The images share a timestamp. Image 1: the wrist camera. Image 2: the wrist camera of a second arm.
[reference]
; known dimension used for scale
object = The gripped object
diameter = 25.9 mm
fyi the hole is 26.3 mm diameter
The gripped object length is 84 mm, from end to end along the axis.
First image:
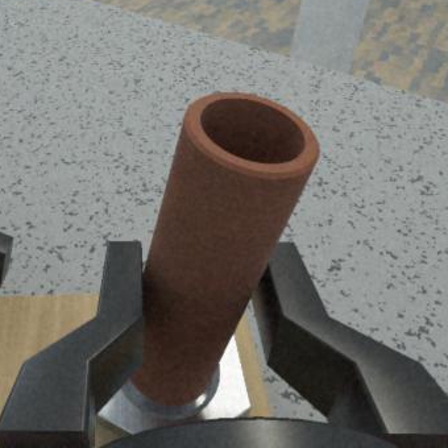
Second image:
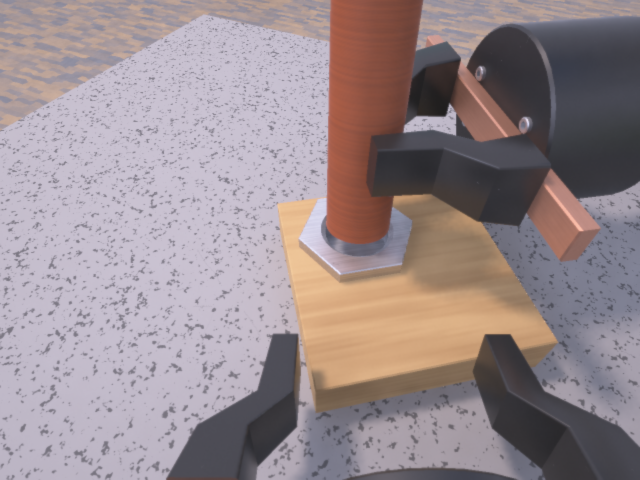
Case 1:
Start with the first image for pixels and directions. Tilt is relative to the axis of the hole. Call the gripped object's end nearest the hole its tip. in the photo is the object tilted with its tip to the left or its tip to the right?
left
